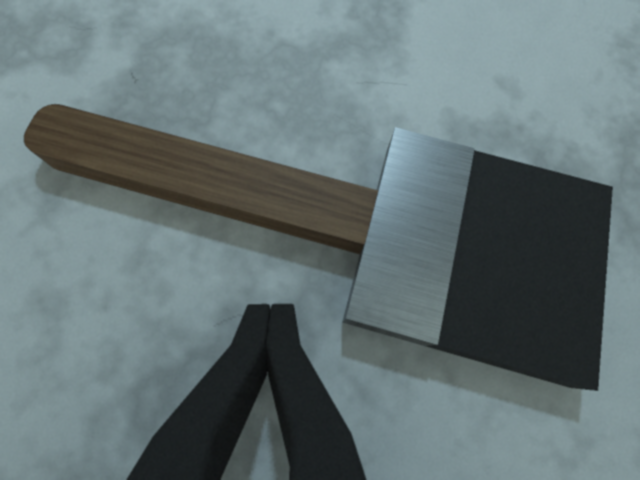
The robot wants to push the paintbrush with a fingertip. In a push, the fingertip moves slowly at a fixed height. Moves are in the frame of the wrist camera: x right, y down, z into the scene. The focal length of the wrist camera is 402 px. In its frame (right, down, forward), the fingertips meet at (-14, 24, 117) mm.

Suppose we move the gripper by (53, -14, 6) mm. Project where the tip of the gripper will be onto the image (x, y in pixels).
(445, 271)

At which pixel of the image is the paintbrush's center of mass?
(380, 226)

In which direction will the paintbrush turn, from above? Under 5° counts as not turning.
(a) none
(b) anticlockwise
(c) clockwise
b
